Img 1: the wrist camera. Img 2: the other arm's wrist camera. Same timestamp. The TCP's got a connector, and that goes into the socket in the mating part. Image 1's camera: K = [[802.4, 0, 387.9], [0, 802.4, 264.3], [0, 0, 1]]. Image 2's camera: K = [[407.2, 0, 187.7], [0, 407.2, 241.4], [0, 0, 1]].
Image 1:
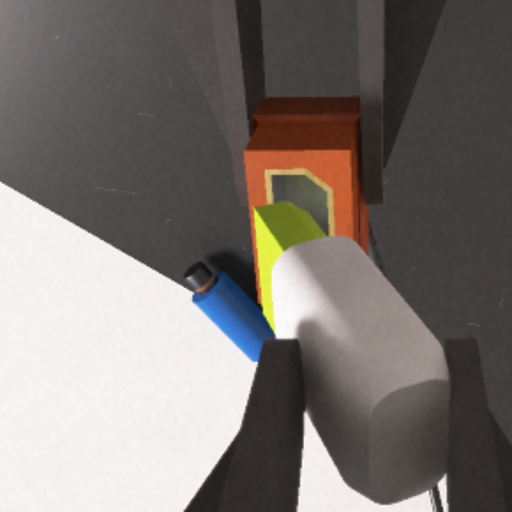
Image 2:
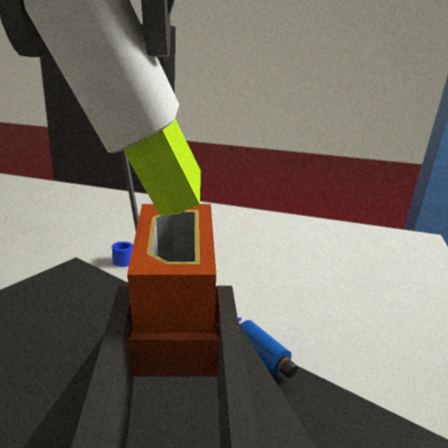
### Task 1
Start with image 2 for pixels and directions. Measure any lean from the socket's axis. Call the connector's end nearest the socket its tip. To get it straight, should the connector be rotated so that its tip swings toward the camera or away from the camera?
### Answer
Away from the camera
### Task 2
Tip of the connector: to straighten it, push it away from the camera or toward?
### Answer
Away
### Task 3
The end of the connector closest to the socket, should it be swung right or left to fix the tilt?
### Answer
It should be swung left.
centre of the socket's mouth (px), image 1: (302, 230)
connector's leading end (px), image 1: (284, 255)
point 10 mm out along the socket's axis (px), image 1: (296, 251)
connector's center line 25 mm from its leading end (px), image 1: (333, 329)
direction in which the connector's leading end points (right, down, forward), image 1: [-0.42, -0.49, 0.76]
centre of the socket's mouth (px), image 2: (174, 234)
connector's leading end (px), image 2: (181, 194)
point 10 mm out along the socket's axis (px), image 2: (173, 200)
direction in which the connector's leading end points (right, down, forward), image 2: [0.44, 0.80, 0.40]
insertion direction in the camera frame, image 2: [0.00, 0.83, 0.56]
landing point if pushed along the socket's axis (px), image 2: (182, 234)
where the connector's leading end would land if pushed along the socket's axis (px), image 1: (291, 230)
